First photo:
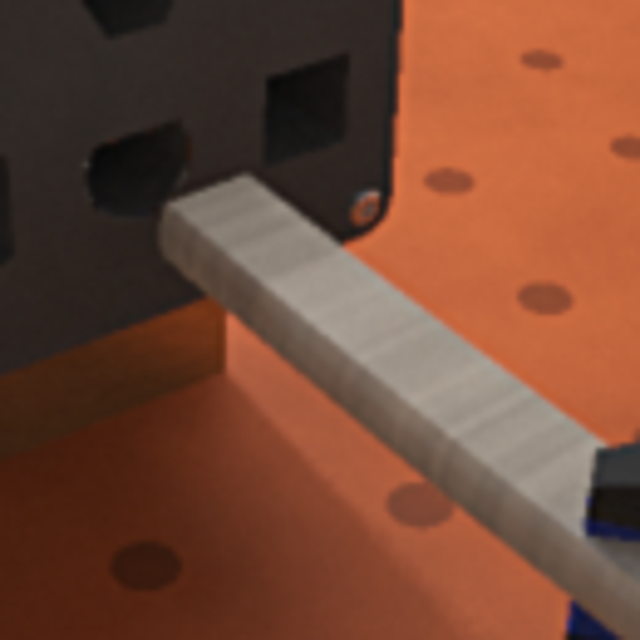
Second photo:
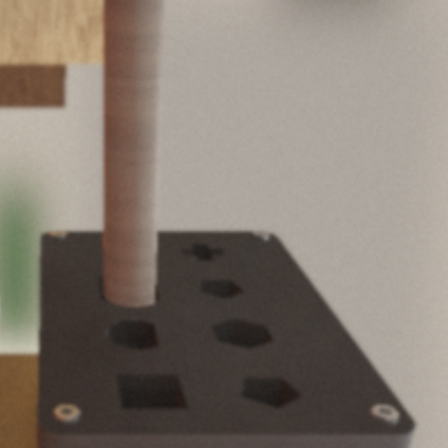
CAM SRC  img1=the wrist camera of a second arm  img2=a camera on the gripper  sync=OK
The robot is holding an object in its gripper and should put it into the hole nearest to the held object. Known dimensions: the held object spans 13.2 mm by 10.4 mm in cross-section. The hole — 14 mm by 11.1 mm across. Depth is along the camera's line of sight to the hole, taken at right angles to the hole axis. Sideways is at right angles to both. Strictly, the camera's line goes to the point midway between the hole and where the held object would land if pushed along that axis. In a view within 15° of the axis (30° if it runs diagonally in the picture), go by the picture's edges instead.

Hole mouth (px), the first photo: (139, 165)
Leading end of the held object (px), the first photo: (207, 216)
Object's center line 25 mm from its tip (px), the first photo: (348, 331)
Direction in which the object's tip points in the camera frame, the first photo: [-0.65, -0.37, 0.66]
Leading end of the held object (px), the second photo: (134, 292)
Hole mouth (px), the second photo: (138, 333)
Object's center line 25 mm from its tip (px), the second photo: (136, 181)
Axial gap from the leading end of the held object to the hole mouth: 11.3 mm
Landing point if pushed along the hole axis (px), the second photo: (131, 337)
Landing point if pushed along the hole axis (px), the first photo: (155, 173)
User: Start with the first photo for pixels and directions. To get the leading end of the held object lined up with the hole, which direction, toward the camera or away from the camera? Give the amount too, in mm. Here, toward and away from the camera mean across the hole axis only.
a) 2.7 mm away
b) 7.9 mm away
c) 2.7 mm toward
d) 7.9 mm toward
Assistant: c
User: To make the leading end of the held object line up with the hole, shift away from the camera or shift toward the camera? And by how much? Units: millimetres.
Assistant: 2.7 mm toward
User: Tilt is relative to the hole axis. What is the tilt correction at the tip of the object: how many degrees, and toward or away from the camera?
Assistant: 3° away from the camera
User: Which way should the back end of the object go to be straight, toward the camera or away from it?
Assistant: Toward the camera, by 3°.
